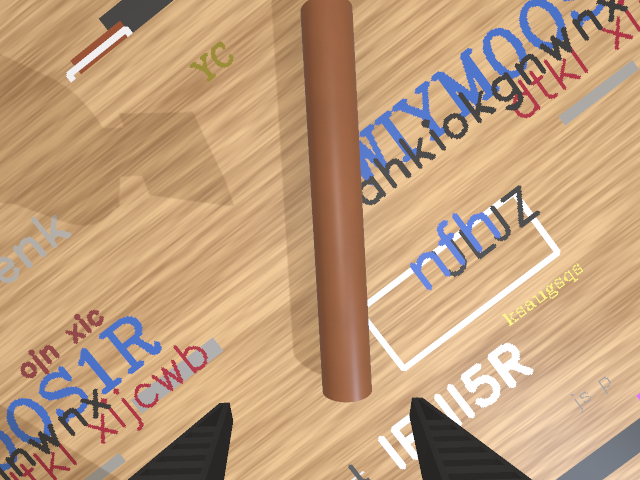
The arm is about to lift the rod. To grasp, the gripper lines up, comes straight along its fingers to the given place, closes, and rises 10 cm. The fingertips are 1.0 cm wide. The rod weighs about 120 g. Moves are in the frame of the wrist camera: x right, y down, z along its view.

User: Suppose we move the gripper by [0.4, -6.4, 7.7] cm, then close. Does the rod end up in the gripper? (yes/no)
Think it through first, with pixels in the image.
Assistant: Open fingertips: [272, 234] and [384, 231]
Their height above the table: 1.2 cm
Way in: clear.
The fingers overlap it by 2.0 cm from their tips.
Width at the pads: 2.7 cm
Once gripped, the pads press on it head-on.
Weight: about 120 g
Center of mass: [337, 205]
The pads can hold that.
Answer: yes
